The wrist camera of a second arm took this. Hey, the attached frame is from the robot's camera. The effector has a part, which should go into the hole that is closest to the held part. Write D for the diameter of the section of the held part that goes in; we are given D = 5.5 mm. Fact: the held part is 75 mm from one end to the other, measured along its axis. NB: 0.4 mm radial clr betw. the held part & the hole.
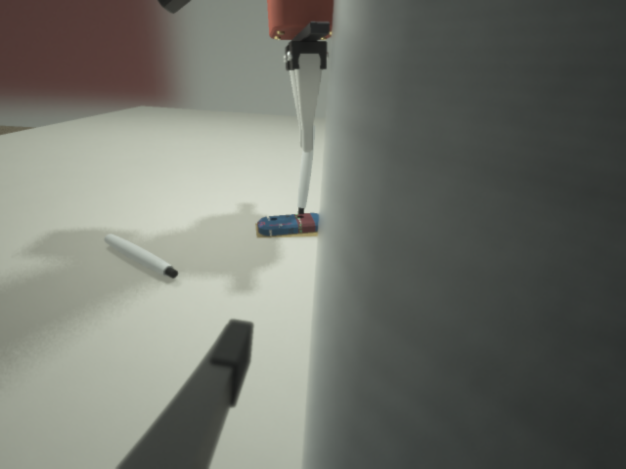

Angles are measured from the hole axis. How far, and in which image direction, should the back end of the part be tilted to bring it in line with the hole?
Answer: 7.8° to the left
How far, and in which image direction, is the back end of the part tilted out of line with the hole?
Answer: 7.8° to the right
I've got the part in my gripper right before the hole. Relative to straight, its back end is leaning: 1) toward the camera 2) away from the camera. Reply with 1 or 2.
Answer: 2
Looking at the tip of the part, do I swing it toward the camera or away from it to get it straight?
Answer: Away
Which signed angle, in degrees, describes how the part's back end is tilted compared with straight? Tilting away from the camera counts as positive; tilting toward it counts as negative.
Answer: +13.0°
